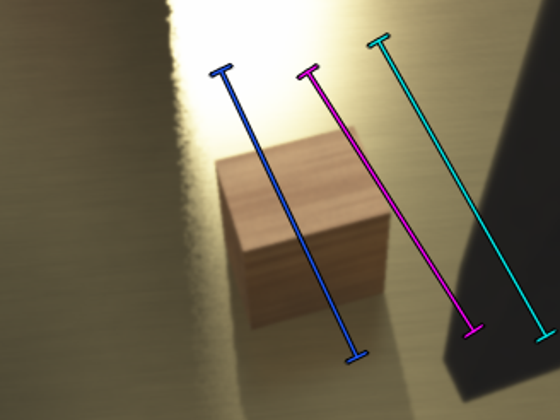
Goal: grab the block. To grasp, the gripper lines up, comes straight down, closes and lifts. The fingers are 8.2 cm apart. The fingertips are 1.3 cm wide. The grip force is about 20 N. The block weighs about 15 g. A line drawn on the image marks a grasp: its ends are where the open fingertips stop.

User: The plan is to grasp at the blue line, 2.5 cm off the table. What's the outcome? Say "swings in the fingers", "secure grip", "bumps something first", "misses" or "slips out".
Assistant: secure grip
